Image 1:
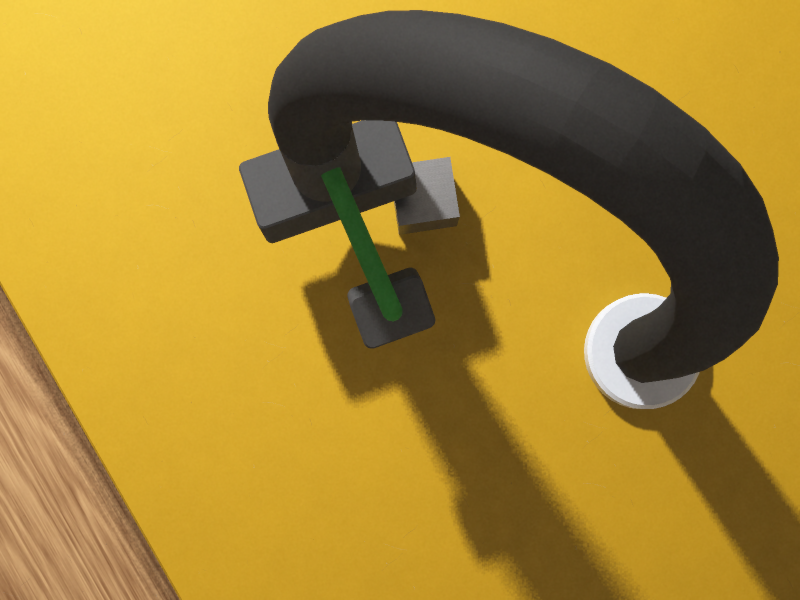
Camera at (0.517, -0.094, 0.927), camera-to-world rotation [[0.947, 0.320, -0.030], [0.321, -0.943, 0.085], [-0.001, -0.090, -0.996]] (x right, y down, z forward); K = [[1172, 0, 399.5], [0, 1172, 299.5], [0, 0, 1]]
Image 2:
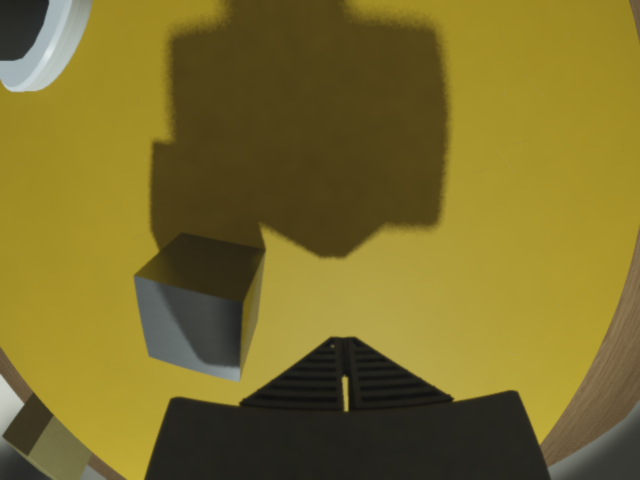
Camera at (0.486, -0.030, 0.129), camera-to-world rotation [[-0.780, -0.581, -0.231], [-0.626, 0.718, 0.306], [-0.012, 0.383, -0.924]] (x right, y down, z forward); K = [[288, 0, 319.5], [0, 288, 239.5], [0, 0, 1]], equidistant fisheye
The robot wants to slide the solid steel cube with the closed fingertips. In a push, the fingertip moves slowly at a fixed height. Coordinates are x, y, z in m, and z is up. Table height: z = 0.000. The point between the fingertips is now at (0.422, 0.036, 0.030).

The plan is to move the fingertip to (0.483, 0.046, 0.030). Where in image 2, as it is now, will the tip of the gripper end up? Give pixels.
(216, 281)

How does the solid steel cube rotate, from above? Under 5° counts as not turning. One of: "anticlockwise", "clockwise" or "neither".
anticlockwise

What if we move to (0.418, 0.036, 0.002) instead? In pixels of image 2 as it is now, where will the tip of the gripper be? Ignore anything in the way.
(345, 309)

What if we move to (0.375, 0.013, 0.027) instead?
(438, 348)

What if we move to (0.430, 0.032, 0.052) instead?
(336, 363)
